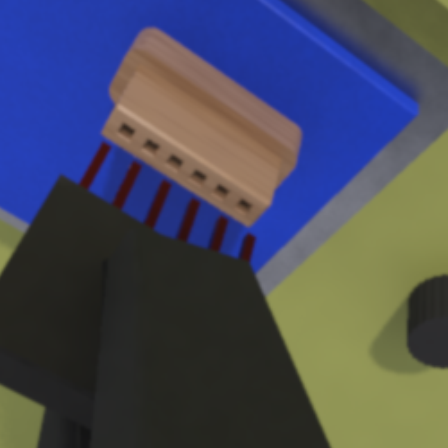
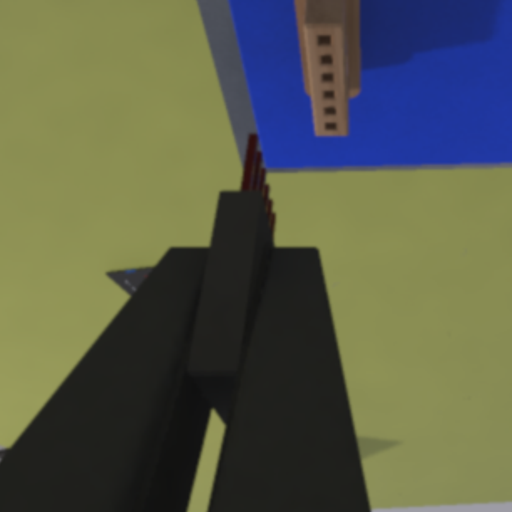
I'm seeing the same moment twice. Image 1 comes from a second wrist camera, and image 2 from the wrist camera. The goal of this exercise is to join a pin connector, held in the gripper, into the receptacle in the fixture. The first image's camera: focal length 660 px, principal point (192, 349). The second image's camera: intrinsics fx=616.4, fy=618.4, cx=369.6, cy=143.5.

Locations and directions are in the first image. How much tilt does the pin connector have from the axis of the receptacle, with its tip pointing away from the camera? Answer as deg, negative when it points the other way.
+1.5

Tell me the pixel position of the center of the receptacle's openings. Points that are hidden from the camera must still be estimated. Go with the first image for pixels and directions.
(186, 170)

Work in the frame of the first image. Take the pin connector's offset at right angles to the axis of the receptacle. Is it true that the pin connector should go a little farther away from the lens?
Yes

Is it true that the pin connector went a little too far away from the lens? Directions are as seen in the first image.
No

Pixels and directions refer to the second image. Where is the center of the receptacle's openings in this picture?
(328, 87)

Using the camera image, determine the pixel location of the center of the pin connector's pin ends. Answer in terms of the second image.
(263, 178)

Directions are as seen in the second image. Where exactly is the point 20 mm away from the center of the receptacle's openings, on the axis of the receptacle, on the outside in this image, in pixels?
(326, 205)

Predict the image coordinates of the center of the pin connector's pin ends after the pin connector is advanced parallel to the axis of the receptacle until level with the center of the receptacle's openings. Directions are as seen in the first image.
(210, 117)

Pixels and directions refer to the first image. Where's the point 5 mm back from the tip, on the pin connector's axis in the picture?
(168, 223)

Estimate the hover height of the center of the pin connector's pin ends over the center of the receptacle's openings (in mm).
14.7 mm

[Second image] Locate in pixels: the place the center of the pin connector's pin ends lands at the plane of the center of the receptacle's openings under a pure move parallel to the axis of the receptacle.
(272, 95)

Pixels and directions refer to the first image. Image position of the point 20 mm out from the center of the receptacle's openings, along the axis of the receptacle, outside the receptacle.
(143, 279)

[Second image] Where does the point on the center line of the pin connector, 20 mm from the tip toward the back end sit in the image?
(244, 328)

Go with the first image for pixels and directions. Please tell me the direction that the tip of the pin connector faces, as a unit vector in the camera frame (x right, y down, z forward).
[0.22, -0.74, 0.64]

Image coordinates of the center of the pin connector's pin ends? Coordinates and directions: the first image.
(179, 194)

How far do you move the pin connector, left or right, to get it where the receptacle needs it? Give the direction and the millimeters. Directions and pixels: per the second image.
8.0 mm right
